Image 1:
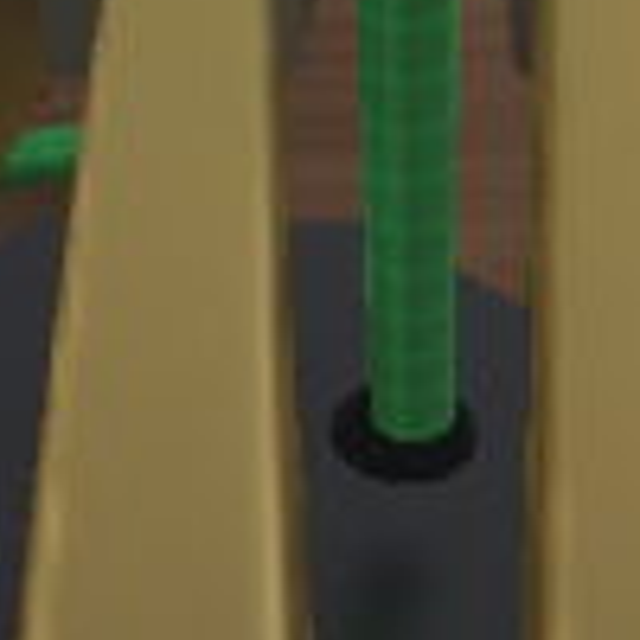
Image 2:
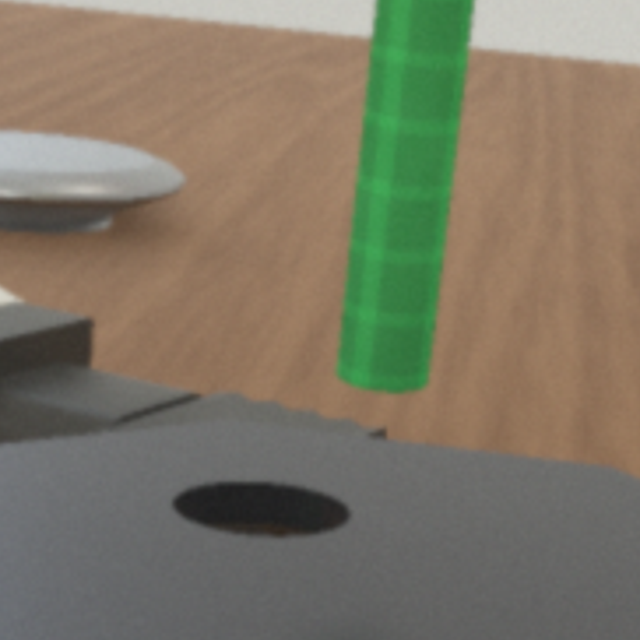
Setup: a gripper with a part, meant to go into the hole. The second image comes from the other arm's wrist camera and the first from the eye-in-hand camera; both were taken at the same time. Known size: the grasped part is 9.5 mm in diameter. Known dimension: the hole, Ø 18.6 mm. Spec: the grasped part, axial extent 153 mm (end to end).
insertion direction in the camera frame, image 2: [-0.10, 0.97, 0.24]
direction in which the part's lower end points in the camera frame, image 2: [-0.12, 0.94, 0.33]
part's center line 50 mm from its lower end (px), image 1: (407, 74)
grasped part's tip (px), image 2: (382, 376)
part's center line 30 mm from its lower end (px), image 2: (415, 85)
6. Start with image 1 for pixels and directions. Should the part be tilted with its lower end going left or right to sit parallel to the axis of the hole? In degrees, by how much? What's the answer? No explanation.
left, 5°
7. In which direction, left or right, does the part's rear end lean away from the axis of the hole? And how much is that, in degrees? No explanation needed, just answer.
left, 5°
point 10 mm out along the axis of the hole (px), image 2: (269, 415)
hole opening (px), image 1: (403, 431)
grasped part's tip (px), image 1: (412, 411)
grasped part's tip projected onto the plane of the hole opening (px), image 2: (368, 525)
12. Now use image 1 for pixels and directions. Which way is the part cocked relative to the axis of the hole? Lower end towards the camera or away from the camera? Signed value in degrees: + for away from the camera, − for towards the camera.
+3
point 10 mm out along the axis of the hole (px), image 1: (410, 377)
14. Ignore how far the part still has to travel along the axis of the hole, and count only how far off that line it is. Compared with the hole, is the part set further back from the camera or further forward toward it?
Further forward
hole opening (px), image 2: (261, 508)
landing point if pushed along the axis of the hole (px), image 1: (402, 497)
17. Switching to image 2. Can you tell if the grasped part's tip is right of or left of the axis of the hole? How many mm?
right, 11 mm
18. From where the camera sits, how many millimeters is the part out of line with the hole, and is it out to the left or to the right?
11 mm, to the right
